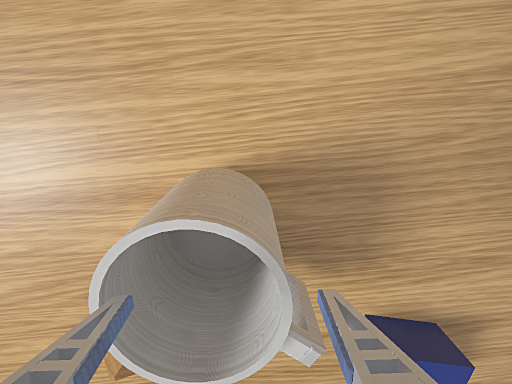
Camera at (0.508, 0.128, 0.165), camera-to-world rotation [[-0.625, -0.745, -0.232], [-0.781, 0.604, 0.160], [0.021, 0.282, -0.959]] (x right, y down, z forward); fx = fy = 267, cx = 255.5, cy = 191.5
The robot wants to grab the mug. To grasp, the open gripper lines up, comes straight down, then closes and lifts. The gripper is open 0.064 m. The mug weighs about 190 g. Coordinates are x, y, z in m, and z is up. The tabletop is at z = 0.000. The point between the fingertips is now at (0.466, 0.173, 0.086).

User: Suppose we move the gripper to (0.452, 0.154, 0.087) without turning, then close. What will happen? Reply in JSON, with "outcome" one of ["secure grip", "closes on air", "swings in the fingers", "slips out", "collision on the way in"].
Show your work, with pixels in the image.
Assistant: Open fingertips: (201, 298) and (386, 292)
Their height above the table: 0.087 m
Way in: clear.
Between the pads: nothing. They close 0.003 m short of it.
Answer: {"outcome": "closes on air"}

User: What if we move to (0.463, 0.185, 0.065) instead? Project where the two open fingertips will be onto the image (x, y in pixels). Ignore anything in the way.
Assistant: (138, 288) and (287, 283)

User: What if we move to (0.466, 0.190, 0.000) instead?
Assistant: (169, 228) and (265, 225)

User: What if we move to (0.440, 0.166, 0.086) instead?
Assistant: (199, 335) and (373, 329)
